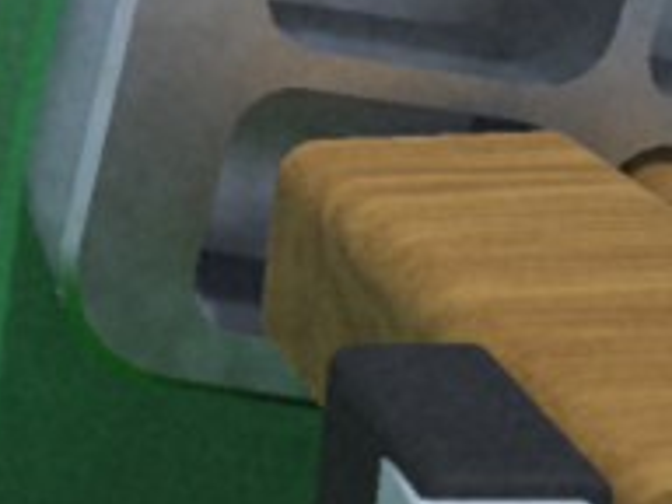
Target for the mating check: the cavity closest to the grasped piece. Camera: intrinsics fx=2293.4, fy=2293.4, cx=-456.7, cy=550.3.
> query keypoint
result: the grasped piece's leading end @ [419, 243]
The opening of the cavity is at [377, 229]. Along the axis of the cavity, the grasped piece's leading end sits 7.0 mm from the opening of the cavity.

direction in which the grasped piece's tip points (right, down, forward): [0.00, -0.44, 0.90]
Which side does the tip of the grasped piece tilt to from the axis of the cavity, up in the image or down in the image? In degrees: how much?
3° up
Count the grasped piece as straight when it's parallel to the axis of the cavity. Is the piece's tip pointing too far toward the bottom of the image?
No
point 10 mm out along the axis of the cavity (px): [407, 261]
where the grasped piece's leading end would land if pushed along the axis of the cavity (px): [398, 221]
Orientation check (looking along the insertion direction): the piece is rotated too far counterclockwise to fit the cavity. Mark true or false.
True
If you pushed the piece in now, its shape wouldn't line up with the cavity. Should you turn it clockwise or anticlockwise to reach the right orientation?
Turn it clockwise.
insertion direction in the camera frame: [0.09, -0.39, 0.92]
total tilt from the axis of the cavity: 6°
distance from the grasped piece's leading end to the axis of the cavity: 2 mm
